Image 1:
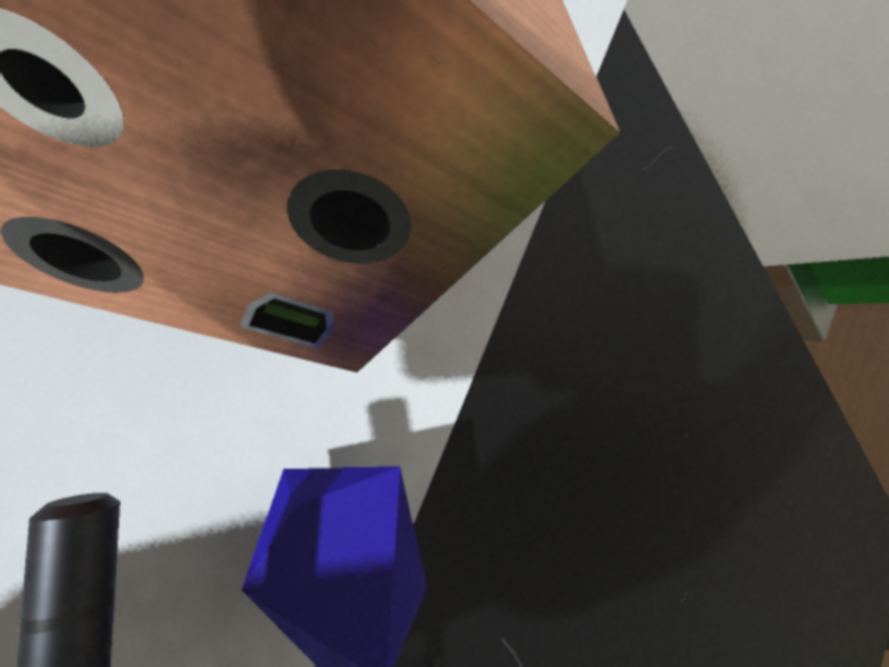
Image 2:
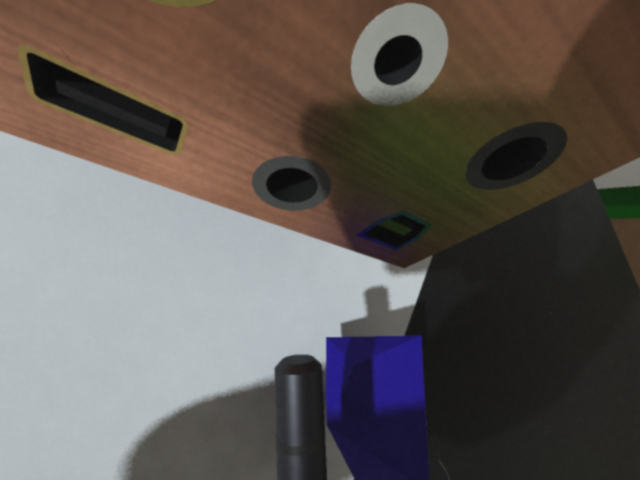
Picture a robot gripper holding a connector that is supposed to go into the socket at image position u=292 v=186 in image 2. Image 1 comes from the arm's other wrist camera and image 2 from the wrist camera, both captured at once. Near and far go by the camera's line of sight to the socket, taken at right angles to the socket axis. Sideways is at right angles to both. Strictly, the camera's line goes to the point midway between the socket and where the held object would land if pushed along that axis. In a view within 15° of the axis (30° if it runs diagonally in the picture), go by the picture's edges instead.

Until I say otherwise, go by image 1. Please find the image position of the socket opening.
(78, 259)

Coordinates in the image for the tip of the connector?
(78, 498)

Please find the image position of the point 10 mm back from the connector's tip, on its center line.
(70, 611)

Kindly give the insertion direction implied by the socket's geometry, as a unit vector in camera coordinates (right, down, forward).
[-0.01, -0.85, 0.52]

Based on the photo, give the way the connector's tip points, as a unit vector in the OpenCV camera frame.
[-0.05, -0.99, 0.13]

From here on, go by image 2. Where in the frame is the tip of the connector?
(298, 359)

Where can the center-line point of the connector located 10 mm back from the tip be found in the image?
(300, 440)

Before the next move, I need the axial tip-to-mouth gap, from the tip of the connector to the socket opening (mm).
20.3 mm

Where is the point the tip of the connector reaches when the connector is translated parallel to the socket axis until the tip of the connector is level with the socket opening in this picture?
(301, 231)

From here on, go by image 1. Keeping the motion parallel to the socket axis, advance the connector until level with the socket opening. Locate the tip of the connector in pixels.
(157, 321)

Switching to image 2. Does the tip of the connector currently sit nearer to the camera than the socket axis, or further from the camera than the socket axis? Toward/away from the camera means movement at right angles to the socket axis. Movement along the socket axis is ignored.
Further

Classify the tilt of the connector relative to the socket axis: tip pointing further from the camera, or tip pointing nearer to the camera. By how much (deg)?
Nearer, 24 degrees

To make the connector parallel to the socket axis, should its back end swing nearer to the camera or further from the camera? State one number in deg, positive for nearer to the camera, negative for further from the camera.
+24

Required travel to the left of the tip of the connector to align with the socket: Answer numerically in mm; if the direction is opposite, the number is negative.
+1.7

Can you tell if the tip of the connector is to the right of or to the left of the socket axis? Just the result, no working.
Right

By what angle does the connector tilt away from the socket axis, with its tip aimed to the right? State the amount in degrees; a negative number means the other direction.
-4

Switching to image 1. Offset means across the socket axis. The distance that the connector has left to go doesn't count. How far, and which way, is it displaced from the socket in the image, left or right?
8.6 mm right

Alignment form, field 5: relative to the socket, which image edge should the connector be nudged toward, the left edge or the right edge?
Left edge

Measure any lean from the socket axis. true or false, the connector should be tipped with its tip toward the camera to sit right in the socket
false
